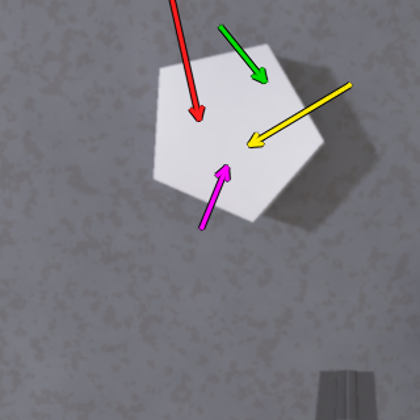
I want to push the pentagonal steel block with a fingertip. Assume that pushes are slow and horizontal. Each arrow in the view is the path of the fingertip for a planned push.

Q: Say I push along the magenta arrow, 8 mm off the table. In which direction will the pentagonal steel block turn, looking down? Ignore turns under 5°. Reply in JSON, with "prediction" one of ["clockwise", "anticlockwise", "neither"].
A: {"prediction": "neither"}
